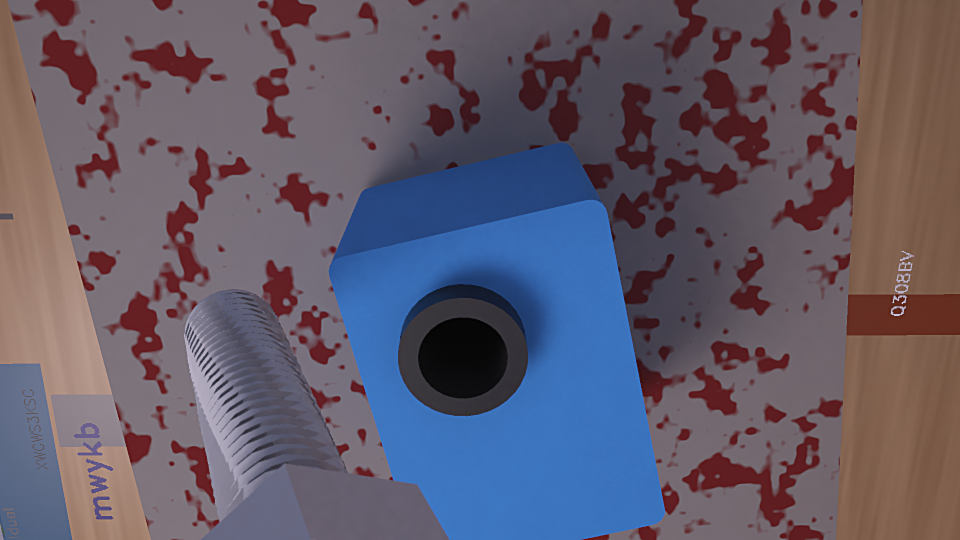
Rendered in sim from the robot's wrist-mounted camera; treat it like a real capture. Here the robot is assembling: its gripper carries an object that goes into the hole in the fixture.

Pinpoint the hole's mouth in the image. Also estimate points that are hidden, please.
(463, 358)

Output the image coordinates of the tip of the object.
(231, 330)

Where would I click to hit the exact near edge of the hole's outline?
(476, 319)

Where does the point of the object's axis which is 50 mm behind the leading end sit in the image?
(267, 442)

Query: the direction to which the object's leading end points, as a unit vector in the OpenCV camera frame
[-0.37, -0.31, 0.88]

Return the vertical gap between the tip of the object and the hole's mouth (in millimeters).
8.4 mm

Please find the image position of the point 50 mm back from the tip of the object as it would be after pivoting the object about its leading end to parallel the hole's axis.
(155, 455)

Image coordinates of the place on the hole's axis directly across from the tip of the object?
(463, 375)

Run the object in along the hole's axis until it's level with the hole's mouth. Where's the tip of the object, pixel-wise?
(240, 315)

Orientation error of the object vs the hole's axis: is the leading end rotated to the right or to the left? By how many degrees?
Left, 19 deg

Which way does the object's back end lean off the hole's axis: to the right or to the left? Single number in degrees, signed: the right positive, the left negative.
19

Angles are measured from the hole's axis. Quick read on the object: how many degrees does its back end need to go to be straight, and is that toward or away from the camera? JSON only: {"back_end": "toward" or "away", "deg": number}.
{"back_end": "away", "deg": 7}

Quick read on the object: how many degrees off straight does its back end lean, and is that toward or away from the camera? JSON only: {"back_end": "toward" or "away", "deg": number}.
{"back_end": "toward", "deg": 7}

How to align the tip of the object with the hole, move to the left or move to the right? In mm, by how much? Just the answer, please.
Right, 50.8 mm
